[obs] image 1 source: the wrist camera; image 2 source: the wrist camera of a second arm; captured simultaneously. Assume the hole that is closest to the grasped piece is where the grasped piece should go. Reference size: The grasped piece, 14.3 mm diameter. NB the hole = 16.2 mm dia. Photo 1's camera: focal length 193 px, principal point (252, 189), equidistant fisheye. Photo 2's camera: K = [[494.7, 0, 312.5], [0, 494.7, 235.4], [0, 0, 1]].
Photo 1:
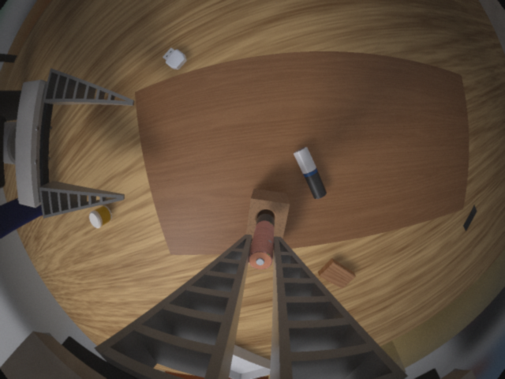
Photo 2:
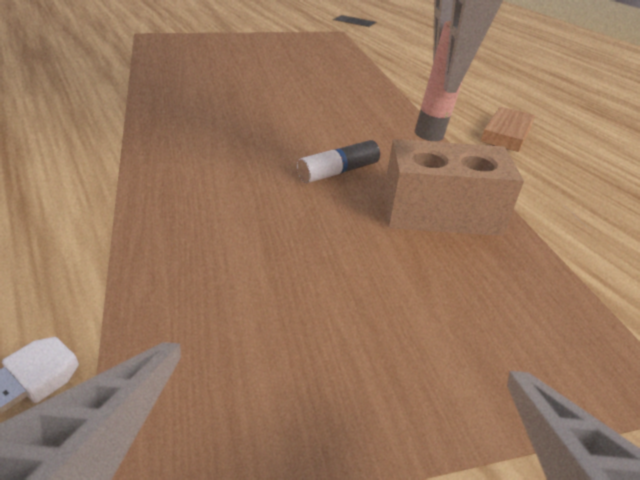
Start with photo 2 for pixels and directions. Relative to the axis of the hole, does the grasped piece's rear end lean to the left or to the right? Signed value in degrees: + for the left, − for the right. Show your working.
Tip at (428, 134)
20 mm back along its center line: (440, 94)
If it were straight, that would be at (438, 94)
The difference has a component of 3.0 px to the right
At about 2.27 px/mm, that's 3.0 / 2.27 = 1.3 mm
Its rear end leans asin(1.3 / 20) = 4° that way, so its tip points to the left
So: -4
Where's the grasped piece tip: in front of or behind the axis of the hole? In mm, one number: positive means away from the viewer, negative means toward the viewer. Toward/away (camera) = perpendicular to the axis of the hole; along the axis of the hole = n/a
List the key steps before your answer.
Photo 2: tip at (428, 134), hole at (429, 158)
Photo 1: tip at (265, 221), hole at (265, 218)
Let g be the gap along the axis, d the offset away from photo 2's camera, and s the offset to the right in photo 2
s ≈ -2.6 mm
In photo 2 it looks 10.8 mm out along the axis: 0.89 g + 0.46 d = 10.8
In photo 1 it looks 0.0 mm across the axis (right is positive): 0.94 d - 0.35 s = 0.0
Solving: g = 12.6 mm, d = -1.0 mm
So: -1.0
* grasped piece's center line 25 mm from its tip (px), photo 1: (263, 238)
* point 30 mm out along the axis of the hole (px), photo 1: (265, 234)
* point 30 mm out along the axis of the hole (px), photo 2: (442, 100)
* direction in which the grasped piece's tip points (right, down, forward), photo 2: [-0.12, 0.76, 0.64]
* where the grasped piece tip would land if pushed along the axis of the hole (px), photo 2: (423, 158)
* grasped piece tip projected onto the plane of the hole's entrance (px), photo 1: (266, 215)
